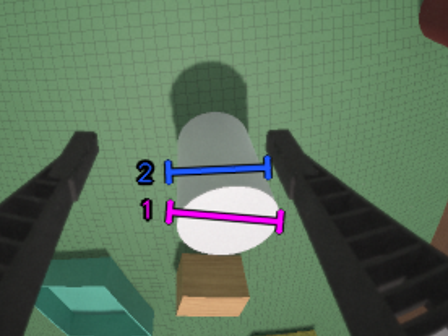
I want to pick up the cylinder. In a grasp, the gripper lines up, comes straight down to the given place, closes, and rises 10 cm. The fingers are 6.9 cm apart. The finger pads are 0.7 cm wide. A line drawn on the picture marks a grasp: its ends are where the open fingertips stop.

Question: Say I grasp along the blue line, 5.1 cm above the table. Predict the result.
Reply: It's held firmly, and lifts cleanly.
